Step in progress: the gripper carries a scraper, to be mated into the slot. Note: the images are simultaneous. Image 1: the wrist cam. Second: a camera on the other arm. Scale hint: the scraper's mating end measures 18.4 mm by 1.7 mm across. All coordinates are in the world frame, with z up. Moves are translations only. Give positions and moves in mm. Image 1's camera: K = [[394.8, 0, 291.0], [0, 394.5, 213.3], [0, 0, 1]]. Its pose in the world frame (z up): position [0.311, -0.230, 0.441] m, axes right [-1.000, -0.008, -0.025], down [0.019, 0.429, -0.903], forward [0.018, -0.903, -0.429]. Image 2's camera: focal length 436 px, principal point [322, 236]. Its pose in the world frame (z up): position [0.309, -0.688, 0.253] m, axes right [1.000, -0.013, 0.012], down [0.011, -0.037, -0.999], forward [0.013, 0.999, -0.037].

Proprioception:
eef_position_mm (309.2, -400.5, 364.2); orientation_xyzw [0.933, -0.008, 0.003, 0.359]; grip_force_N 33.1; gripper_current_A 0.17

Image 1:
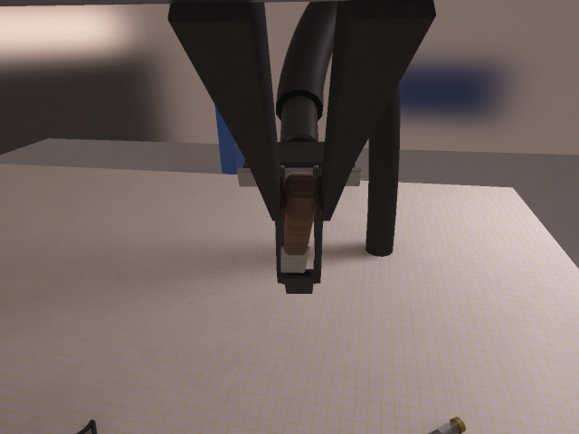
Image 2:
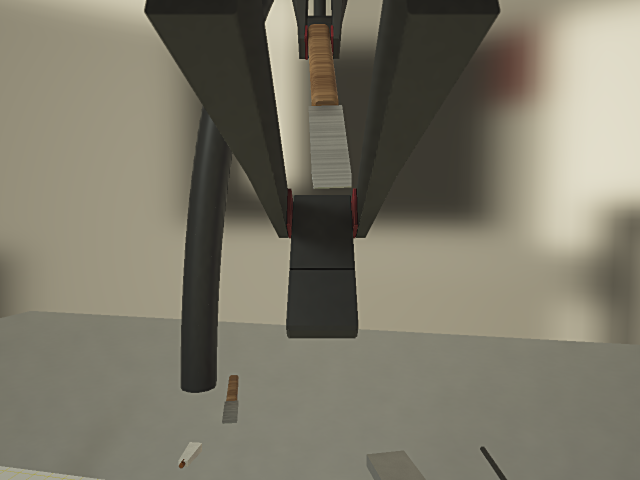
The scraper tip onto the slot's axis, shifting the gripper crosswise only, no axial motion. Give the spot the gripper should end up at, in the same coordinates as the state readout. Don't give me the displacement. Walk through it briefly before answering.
Now at (309.2, -400.5, 364.2)
Move by (-4.8, -0.8, 0.8)
x: 309.2 - 4.8 = 304.4
y: -400.5 - 0.8 = -401.3
z: 364.2 + 0.8 = 365.0
Answer: (304.4, -401.3, 365.0)

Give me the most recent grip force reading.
33.1 N
